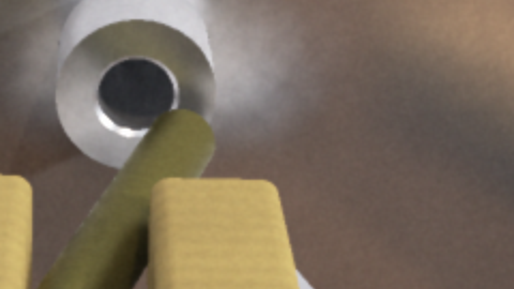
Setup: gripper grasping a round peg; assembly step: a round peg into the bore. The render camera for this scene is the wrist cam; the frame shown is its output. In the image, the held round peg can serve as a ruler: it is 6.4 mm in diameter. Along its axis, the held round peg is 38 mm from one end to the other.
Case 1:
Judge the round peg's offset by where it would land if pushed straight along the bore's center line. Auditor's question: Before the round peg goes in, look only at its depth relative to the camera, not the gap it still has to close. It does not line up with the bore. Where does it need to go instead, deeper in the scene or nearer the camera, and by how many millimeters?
Nearer the camera, 3.4 mm

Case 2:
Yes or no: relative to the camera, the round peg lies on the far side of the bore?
Yes

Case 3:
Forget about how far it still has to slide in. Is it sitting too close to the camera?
No

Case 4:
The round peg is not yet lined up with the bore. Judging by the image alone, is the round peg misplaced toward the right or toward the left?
Toward the right

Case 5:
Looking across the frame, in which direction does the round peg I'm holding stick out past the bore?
To the right.

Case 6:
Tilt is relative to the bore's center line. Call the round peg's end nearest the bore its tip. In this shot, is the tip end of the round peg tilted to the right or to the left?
It's tilted to the right.
